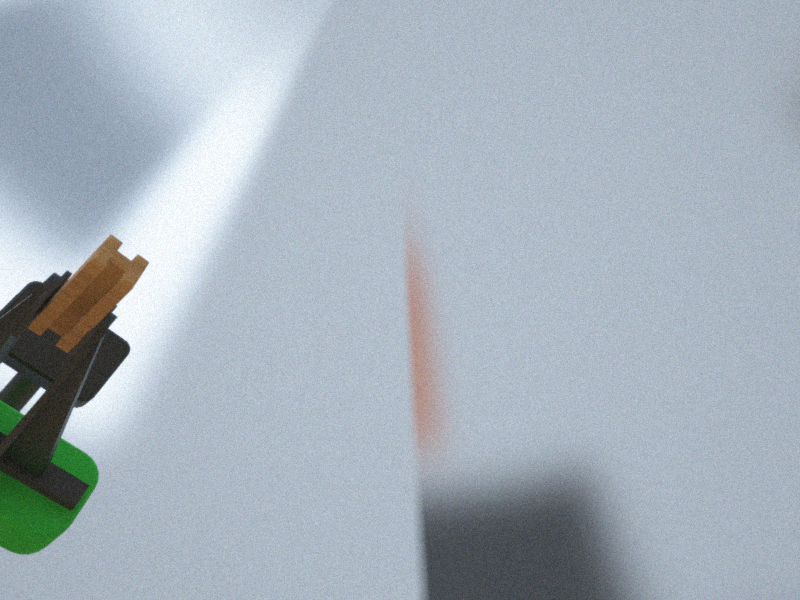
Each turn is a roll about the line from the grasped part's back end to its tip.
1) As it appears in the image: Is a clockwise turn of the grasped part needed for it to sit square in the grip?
yes
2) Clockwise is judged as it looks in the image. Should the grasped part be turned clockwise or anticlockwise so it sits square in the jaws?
clockwise
